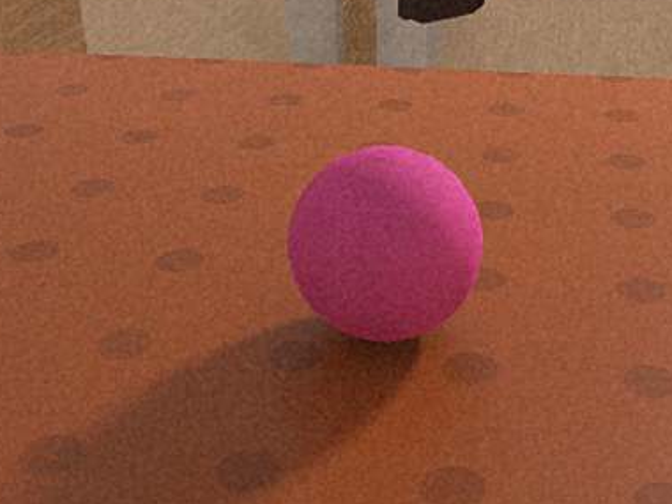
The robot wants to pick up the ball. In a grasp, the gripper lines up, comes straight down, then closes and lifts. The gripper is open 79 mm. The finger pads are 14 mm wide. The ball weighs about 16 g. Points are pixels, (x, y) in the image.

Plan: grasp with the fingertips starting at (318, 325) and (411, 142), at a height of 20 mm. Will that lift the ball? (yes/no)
yes
